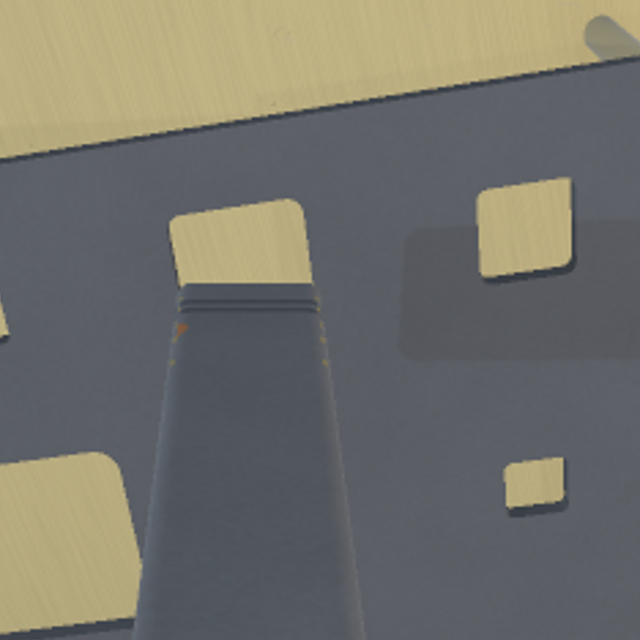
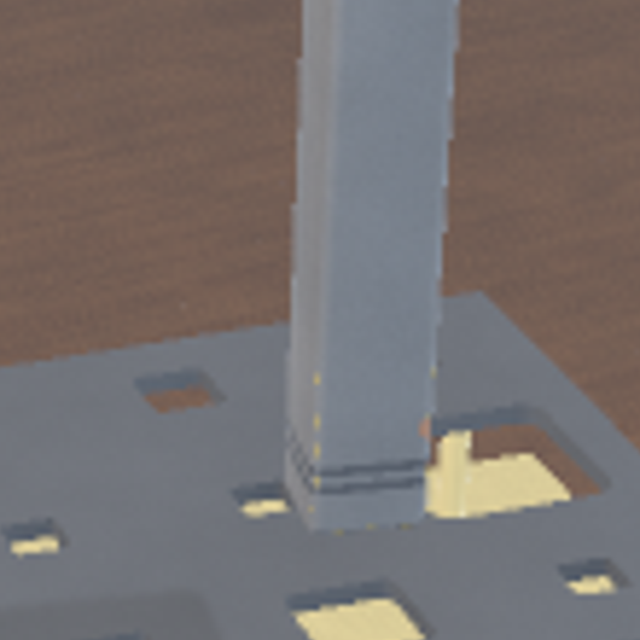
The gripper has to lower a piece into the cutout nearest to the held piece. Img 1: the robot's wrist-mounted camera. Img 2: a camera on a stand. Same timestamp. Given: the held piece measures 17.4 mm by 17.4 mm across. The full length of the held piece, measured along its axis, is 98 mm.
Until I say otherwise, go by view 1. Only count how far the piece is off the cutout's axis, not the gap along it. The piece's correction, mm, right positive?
-1.1 mm
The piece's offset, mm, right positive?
1.1 mm
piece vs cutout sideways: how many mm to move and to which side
1.1 mm, left
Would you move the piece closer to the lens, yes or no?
Yes
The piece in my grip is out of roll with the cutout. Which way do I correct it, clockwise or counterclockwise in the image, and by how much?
Counterclockwise, by 8.8°.
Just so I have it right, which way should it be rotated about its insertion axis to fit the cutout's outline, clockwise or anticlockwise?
Anticlockwise
